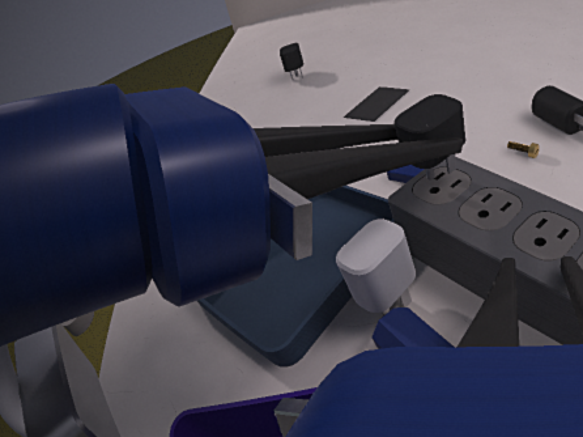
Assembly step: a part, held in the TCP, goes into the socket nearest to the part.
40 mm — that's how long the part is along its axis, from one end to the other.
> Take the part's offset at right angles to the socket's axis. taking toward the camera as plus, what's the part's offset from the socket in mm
-2.8 mm
